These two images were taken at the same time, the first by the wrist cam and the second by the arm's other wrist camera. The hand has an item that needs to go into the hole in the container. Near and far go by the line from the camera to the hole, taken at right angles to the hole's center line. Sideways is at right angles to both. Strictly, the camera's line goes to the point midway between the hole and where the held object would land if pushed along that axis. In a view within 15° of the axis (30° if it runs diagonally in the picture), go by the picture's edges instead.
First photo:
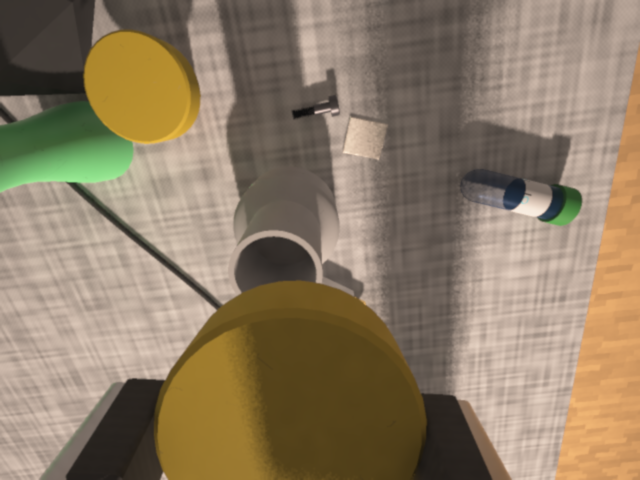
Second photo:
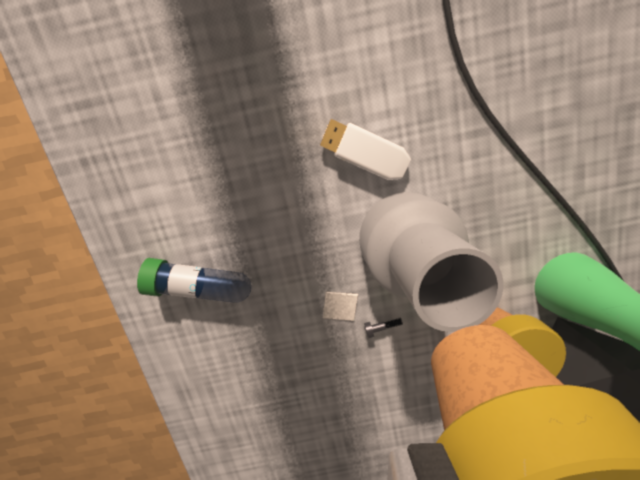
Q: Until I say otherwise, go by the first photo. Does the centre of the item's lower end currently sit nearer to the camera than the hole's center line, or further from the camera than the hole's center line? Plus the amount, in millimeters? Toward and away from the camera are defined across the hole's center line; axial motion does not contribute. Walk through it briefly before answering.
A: The first photo: leading end at [300, 324], hole at [275, 274]
The second photo: leading end at [471, 356], hole at [458, 291]
Let g be the gap along the axis, d the offset away from the first photo's camera, and s the offset to the right in the first photo
s ≈ 9.7 mm
In the first photo it looks 11.1 mm out along the axis: 0.48 g + 0.88 d - 0.08 s = 11.1
In the second photo it looks 14.7 mm out along the axis: 0.56 g - 0.52 d - 0.64 s = 14.7
Solving: g = 33.1 mm, d = -4.6 mm
Answer: nearer, 4.6 mm

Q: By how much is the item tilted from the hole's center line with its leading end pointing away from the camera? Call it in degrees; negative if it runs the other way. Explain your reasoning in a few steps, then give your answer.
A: If it were straight, the item would be seen about 36° from end-on
It's seen about 25° from end-on
Its tail end leans 36 - 25 = 11° nearer to the camera, so its leading end points further from the camera
Answer: 11
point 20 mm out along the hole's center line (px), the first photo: [267, 306]
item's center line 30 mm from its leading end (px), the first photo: [294, 402]
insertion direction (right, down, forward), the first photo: [-0.01, -0.37, 0.93]
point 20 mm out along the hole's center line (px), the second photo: [485, 319]
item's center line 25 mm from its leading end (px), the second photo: [525, 451]
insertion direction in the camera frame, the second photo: [-0.03, -0.28, 0.96]
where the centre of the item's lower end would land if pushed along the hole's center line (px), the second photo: [429, 300]
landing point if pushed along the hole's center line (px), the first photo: [304, 267]
